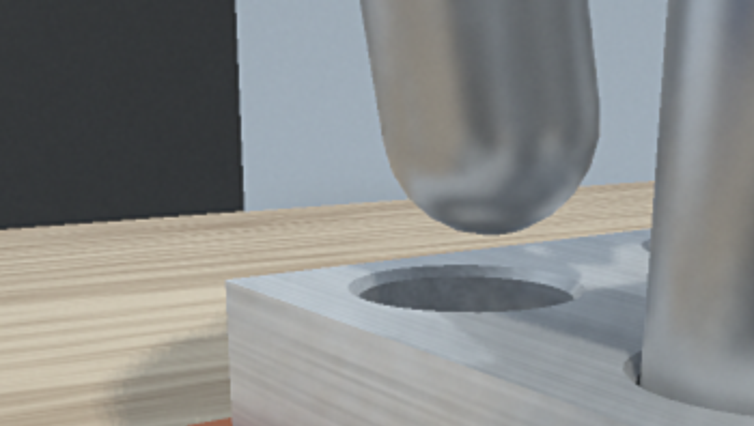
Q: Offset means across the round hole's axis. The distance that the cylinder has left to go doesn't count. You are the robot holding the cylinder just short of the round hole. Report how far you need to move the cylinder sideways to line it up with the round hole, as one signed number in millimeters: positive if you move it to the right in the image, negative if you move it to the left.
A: -5.5 mm

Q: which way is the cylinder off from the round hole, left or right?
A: right

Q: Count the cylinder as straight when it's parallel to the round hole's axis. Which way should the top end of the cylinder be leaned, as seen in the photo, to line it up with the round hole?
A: Right

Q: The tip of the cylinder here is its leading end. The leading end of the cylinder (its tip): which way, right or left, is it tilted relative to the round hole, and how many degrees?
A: Right, 10°

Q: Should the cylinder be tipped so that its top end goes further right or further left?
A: right
